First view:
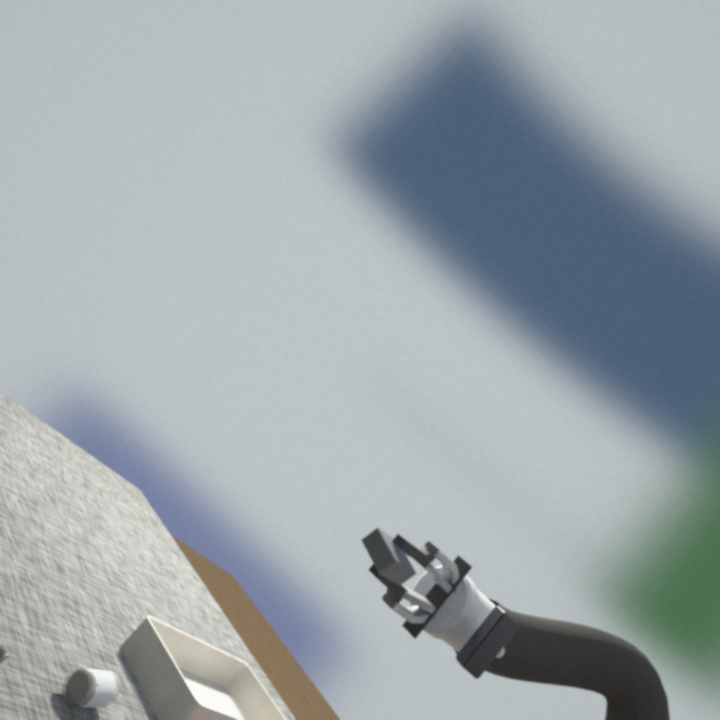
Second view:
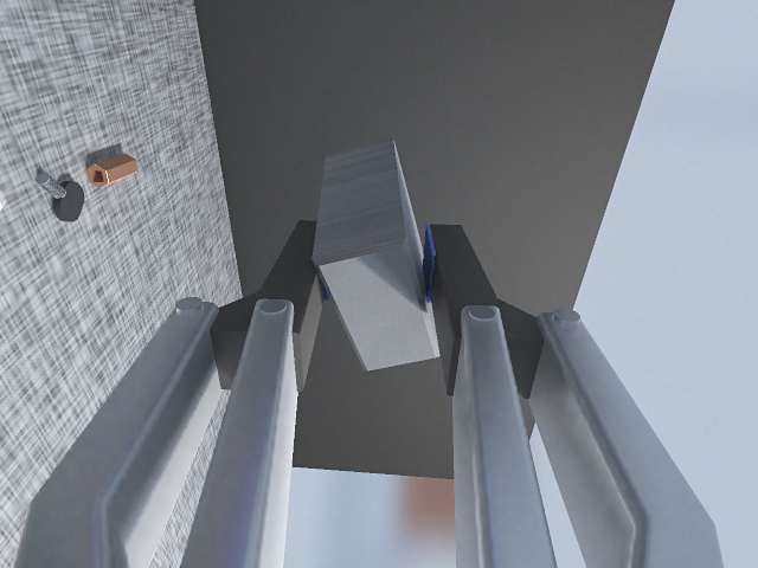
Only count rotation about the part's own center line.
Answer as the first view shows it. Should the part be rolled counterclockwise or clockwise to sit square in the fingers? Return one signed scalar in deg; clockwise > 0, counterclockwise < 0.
-16.7
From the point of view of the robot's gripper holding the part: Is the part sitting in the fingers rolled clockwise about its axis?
no
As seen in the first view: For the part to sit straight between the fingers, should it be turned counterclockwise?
yes
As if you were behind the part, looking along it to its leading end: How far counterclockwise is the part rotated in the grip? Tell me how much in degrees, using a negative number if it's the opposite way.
+16.7
